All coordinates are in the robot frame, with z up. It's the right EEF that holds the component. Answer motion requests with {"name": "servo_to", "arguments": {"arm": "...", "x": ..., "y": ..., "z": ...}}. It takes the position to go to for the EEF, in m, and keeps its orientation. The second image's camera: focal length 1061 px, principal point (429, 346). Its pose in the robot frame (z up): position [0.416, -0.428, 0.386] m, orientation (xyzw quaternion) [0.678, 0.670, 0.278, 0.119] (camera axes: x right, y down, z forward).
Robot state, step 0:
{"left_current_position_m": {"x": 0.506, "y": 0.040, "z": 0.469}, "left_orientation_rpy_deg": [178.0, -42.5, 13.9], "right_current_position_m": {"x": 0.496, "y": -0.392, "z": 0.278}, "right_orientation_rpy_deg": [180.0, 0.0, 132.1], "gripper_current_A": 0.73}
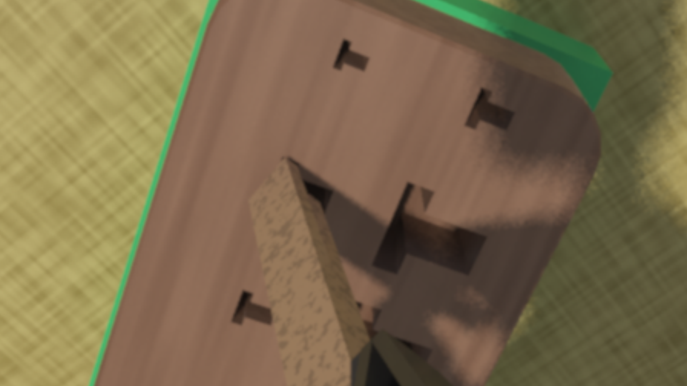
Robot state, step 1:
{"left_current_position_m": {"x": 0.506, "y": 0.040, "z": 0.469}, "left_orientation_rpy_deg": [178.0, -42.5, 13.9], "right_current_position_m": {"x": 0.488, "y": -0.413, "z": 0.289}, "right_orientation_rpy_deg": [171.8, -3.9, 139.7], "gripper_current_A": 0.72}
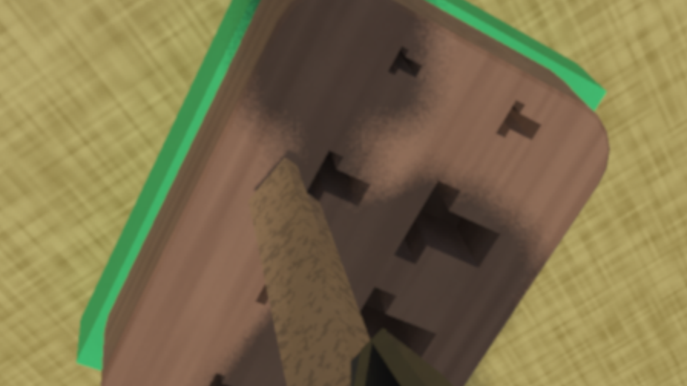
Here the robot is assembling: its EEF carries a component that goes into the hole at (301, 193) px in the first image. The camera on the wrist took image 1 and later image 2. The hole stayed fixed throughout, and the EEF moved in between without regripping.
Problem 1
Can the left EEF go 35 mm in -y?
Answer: {"name": "servo_to", "arguments": {"arm": "left", "x": 0.506, "y": 0.005, "z": 0.469}}
